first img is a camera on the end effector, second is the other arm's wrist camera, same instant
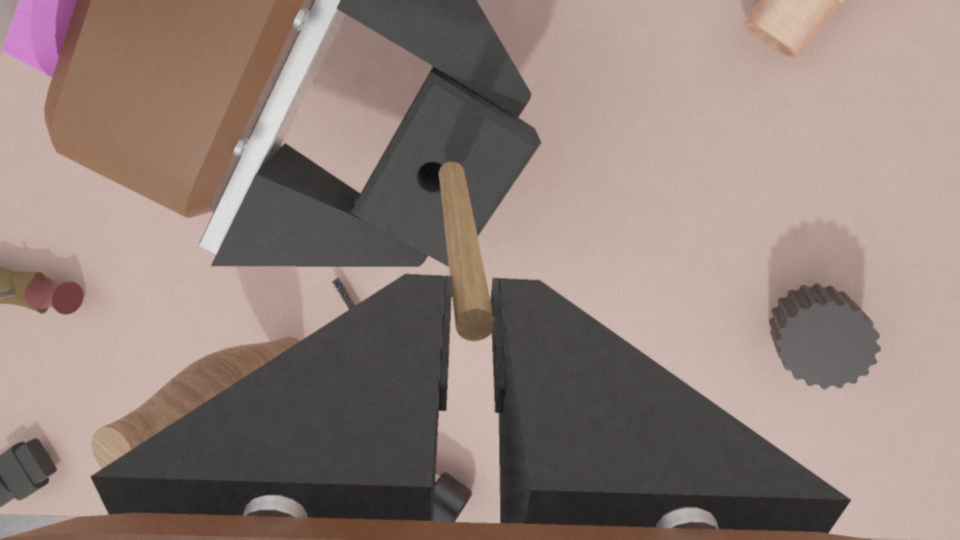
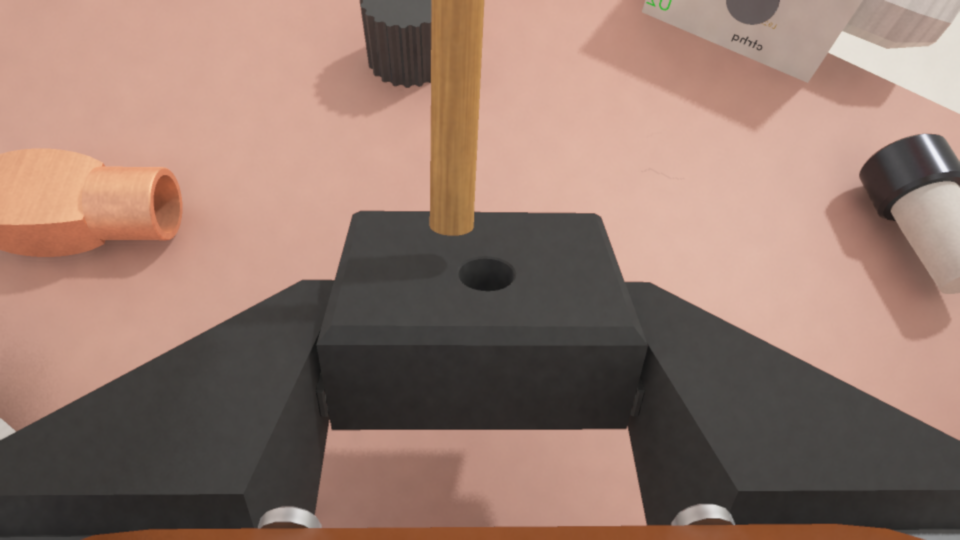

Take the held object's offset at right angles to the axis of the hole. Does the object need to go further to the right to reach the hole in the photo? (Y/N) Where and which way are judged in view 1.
N

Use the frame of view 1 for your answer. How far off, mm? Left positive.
-4.7 mm

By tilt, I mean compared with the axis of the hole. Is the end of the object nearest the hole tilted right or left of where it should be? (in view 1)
left

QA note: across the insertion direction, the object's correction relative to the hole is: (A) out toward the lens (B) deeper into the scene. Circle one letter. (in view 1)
B

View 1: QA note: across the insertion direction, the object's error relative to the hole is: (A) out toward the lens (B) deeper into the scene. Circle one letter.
A

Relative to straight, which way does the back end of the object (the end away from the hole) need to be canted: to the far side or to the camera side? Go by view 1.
Camera side
